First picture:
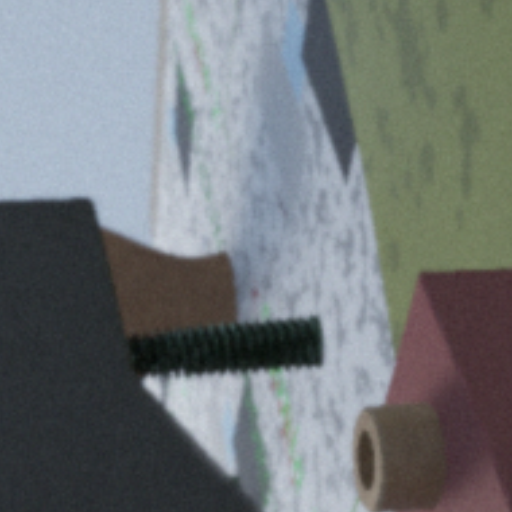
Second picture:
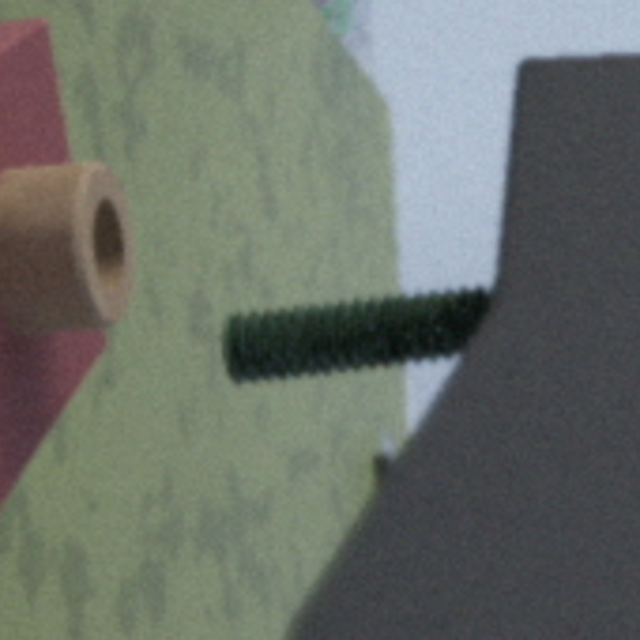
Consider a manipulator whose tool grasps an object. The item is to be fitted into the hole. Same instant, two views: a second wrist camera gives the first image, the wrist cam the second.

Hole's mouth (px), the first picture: (366, 460)
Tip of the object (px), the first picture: (319, 341)
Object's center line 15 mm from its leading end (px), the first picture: (152, 355)
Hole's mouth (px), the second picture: (108, 244)
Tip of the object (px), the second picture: (231, 349)
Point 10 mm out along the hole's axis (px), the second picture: (268, 232)
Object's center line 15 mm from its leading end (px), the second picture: (456, 323)
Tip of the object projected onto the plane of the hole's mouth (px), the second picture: (161, 354)
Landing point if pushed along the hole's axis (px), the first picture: (370, 338)
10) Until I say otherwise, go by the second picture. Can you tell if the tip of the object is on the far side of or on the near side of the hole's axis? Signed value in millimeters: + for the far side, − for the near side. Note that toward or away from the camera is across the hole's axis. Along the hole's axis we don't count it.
9.1
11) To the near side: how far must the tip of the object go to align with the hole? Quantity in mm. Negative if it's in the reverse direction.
9.1
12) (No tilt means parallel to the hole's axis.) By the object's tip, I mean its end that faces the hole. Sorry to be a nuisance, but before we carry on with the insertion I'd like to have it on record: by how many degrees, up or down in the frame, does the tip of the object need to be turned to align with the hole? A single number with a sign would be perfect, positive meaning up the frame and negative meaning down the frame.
+3°
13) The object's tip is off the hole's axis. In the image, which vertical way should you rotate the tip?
Up
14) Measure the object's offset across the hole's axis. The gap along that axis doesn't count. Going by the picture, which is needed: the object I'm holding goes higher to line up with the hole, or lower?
higher
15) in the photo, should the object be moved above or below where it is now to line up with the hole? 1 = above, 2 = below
1
